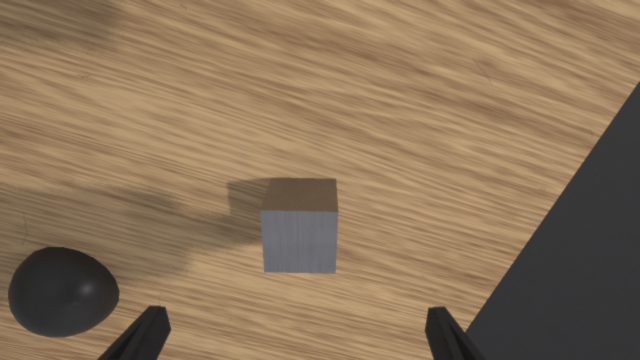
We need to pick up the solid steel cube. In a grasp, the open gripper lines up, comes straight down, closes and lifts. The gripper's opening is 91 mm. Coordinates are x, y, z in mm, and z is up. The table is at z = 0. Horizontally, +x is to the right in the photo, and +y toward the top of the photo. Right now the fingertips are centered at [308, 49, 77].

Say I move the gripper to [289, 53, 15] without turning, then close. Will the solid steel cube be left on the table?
No.
